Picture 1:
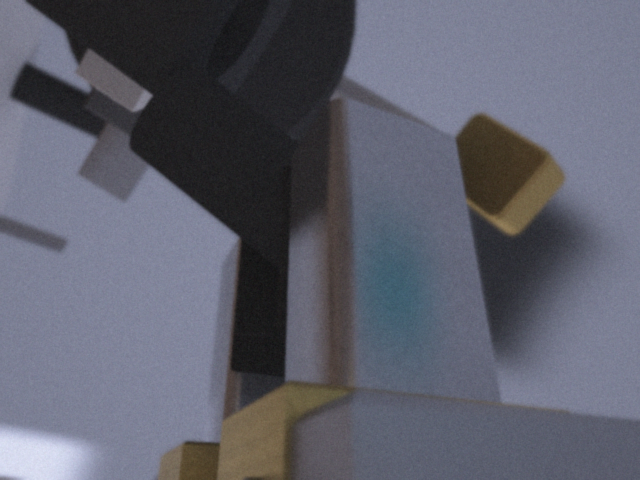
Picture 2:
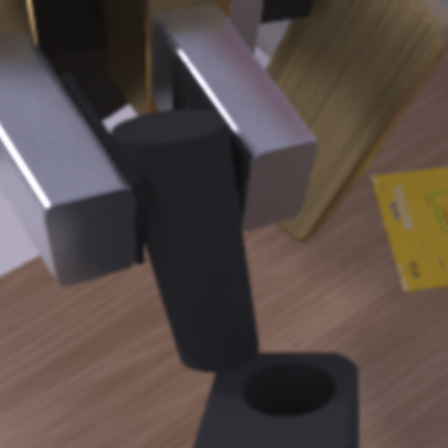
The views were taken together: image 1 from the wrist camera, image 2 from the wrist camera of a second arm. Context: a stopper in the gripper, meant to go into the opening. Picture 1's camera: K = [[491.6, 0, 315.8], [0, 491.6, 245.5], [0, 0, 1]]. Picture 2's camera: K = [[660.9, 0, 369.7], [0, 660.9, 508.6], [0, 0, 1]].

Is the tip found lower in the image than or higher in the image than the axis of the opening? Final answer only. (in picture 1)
lower

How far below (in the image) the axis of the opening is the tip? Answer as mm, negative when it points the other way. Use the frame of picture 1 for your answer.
16.3

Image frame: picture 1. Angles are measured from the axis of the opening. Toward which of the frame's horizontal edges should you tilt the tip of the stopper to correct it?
Toward the bottom edge

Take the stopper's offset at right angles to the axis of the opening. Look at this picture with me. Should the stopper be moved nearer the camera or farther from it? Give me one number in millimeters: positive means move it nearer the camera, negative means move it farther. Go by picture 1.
-11.3 mm

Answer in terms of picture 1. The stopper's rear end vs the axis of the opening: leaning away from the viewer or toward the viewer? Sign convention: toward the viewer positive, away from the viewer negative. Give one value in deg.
-0.9

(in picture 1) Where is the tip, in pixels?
[165, 109]

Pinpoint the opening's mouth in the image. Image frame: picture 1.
[238, 33]

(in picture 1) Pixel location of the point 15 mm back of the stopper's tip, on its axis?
[245, 171]

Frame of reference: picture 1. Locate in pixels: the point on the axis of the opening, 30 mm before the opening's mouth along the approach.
[381, 141]

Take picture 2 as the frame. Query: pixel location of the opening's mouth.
[288, 388]

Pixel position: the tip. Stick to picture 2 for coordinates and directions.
[219, 350]

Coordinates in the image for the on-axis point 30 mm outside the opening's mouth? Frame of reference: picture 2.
[272, 226]

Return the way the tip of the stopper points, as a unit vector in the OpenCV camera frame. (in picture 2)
[0.03, 0.71, 0.71]

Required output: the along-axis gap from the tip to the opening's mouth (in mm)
0.4

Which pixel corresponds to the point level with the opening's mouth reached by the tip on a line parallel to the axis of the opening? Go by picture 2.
[219, 352]

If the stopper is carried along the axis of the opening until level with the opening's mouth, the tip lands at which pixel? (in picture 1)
[163, 107]
